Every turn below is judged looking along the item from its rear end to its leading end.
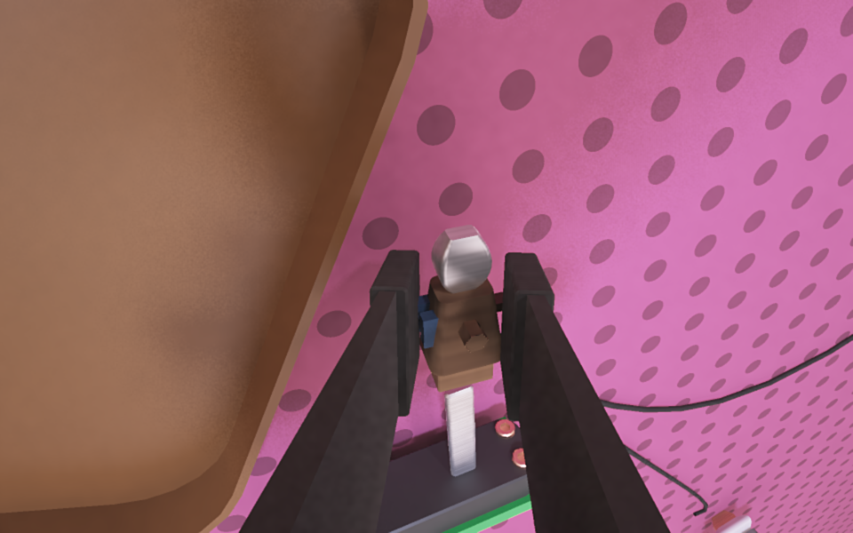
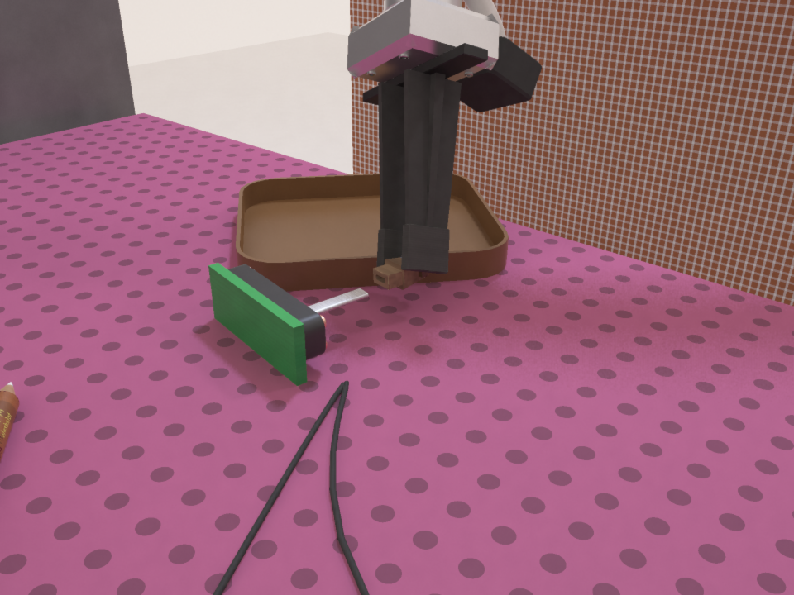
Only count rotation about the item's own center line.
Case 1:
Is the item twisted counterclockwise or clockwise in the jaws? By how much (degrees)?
Counterclockwise, 20°

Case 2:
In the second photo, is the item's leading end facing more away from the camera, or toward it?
Toward
